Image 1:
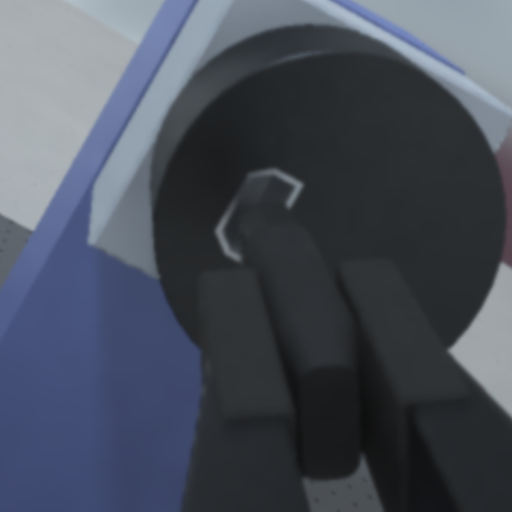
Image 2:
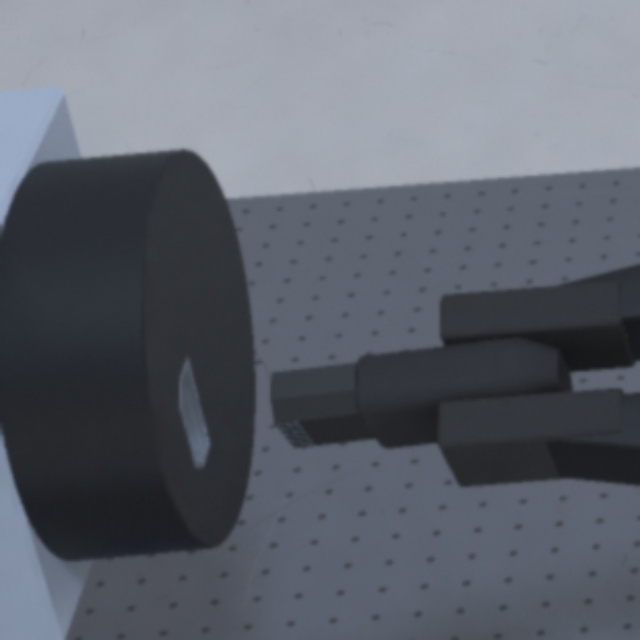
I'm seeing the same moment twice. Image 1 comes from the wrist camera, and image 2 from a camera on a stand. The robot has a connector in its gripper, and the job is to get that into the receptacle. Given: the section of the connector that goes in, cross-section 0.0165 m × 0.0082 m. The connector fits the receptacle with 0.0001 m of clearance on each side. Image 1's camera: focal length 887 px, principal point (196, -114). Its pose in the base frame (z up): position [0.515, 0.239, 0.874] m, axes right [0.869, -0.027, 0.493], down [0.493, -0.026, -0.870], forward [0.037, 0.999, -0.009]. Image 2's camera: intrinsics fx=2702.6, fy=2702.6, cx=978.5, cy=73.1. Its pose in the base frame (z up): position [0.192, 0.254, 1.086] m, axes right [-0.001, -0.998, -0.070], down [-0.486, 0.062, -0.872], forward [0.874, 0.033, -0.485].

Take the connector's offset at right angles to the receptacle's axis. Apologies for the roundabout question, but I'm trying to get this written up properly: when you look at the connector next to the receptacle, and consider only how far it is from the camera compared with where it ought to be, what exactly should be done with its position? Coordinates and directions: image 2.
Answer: Move it farther from the camera
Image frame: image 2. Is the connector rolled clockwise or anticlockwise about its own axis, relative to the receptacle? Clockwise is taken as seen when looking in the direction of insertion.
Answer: Anticlockwise
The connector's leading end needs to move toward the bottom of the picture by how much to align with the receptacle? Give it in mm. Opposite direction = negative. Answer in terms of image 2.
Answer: -1
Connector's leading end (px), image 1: (263, 249)
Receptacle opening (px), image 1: (255, 214)
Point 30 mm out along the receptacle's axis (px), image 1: (283, 296)
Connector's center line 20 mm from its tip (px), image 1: (285, 307)
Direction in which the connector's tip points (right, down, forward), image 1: [-0.09, -0.02, 1.00]
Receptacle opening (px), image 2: (193, 418)
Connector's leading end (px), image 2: (284, 413)
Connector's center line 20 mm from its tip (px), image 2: (402, 399)
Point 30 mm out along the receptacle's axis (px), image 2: (371, 402)
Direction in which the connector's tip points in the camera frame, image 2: [-0.99, 0.12, 0.00]
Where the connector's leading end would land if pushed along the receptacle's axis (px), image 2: (191, 422)
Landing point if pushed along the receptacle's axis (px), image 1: (250, 211)
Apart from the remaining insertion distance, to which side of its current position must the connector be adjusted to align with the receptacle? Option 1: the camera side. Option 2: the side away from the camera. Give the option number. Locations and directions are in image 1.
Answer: 2
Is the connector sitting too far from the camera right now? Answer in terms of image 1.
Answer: No
